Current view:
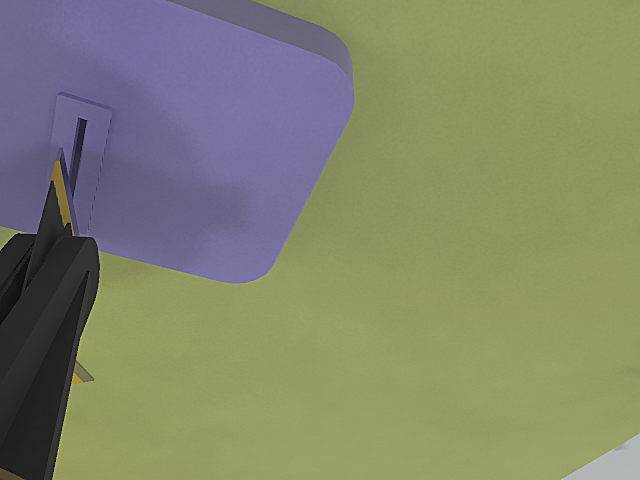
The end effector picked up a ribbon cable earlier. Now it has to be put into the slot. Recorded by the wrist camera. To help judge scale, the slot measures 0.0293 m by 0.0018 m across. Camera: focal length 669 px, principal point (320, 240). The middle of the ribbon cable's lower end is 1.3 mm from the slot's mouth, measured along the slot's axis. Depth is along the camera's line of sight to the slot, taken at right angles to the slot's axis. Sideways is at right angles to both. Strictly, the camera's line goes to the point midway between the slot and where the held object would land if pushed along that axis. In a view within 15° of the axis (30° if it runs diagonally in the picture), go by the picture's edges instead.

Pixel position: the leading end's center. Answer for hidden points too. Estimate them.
(70, 196)

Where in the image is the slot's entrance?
(73, 171)

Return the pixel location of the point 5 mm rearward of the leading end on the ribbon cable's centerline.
(66, 212)

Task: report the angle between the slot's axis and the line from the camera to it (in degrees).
44°

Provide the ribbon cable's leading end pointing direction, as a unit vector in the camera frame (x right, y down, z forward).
[-0.08, -0.74, 0.66]

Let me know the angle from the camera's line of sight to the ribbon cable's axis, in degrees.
46°

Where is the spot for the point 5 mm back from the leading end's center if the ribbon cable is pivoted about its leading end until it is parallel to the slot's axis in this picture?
(64, 211)

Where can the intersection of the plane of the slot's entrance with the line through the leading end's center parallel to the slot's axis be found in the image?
(71, 192)

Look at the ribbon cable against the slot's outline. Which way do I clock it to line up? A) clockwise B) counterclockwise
A

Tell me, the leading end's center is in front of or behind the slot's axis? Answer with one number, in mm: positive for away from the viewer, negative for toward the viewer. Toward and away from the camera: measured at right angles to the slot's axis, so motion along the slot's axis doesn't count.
6

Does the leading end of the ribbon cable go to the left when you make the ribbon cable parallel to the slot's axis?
No

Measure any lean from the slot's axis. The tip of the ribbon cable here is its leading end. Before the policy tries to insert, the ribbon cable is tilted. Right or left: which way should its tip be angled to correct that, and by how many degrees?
Right, 6 degrees

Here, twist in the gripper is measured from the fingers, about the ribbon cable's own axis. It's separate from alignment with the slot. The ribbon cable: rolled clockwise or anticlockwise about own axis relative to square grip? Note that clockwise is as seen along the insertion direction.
Clockwise

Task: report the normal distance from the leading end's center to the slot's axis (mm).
6 mm

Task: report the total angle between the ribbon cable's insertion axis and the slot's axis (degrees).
6°
